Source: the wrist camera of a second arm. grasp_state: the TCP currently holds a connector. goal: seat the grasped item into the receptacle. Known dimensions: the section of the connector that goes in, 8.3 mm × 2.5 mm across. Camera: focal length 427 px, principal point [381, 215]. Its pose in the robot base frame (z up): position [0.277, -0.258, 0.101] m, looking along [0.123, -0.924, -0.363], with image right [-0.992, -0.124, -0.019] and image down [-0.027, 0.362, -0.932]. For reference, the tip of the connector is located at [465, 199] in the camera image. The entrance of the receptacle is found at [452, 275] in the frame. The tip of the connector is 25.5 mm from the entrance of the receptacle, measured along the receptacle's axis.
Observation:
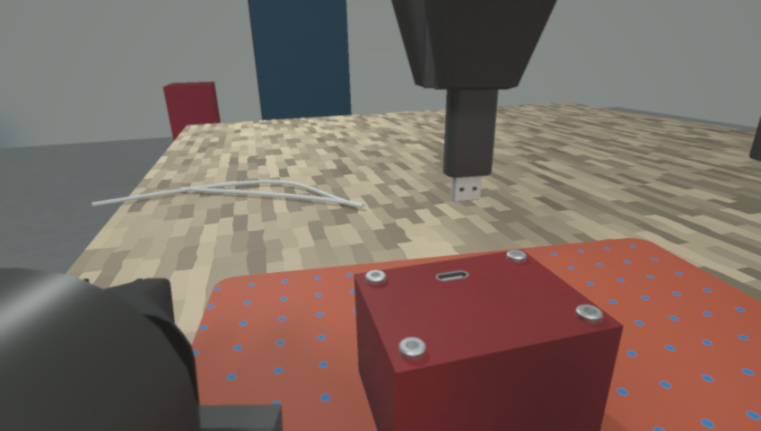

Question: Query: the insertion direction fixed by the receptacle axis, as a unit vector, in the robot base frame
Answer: [0.00, 0.00, -1.00]

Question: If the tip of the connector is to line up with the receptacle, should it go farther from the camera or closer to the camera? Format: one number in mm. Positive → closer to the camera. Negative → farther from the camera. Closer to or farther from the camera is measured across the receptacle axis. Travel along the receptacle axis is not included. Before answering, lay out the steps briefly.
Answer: Tip at [465, 199], receptacle at [452, 275]
Gap along the axis ≈ 25.5 mm
Pushed straight in, it lands at [460, 282]
Its miss has a component of 6.4 px closer to the camera
Scale that way ≈ 1.69 px/mm
Offset = 6.4 / 1.69 = 3.8 mm
So: -3.8

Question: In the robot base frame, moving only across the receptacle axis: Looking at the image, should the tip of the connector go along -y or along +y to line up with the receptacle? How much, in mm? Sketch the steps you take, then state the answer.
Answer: Move right ≈ -2.6 mm, along [-1.00, 0.06, 0.00]
Move farther from the camera ≈ 3.8 mm, along [-0.06, -1.00, 0.00]
y: -2.6 × 0.06 + 3.8 × -1.0 = -4.0 mm
So: 4.0 mm -y

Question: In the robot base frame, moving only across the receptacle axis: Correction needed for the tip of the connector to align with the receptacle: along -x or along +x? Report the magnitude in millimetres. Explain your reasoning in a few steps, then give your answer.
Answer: Move right ≈ -2.6 mm, along [-1.00, 0.06, 0.00]
Move farther from the camera ≈ 3.8 mm, along [-0.06, -1.00, 0.00]
x: -2.6 × -1.0 + 3.8 × -0.06 = 2.4 mm
So: 2.4 mm +x

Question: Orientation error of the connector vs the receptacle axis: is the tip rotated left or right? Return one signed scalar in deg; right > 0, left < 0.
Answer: -1

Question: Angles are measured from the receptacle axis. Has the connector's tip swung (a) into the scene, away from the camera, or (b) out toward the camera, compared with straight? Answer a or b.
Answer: b

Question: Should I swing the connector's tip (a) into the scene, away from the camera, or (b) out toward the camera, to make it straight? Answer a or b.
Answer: a

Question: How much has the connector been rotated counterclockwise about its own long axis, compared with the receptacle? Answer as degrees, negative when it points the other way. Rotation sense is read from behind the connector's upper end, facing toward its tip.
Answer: -1

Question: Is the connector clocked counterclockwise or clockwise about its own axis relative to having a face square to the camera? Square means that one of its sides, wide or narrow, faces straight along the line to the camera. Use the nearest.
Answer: Counterclockwise

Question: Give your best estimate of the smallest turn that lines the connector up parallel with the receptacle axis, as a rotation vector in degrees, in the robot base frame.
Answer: [-3, 1, 0]

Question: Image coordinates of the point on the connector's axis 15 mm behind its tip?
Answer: [469, 143]

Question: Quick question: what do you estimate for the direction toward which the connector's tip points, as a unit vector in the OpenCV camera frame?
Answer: [0.00, 0.95, 0.32]

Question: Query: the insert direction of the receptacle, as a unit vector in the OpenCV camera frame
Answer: [0.02, 0.93, 0.36]

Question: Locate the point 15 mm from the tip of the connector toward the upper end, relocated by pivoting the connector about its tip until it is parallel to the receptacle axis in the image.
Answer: [468, 144]

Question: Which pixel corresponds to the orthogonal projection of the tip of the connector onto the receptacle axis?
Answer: [455, 195]
